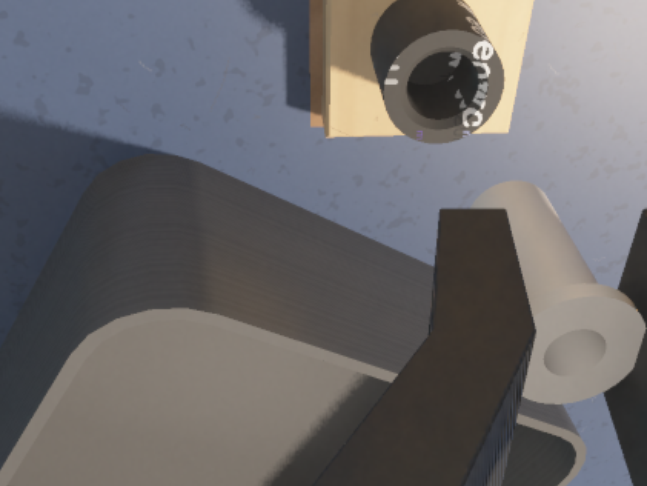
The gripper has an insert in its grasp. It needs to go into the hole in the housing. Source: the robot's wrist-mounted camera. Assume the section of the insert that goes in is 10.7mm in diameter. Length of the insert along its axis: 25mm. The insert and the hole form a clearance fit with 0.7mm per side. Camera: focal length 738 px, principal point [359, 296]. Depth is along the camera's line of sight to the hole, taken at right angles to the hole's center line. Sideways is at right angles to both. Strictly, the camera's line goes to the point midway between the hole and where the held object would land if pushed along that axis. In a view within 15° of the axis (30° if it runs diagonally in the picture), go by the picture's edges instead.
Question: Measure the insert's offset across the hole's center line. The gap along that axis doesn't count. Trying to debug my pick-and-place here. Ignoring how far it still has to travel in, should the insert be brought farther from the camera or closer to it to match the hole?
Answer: Farther
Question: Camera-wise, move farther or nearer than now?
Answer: Farther
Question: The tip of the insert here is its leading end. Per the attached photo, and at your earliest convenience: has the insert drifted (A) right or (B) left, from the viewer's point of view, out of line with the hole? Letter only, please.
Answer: A
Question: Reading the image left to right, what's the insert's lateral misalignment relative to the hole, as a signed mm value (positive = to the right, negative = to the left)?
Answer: +1 mm
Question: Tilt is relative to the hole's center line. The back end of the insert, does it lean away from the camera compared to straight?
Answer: No
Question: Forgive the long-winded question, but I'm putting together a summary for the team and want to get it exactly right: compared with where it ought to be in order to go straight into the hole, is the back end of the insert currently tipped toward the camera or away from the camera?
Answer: Toward
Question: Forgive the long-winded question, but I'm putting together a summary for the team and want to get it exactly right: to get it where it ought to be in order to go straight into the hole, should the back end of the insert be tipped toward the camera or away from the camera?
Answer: Away
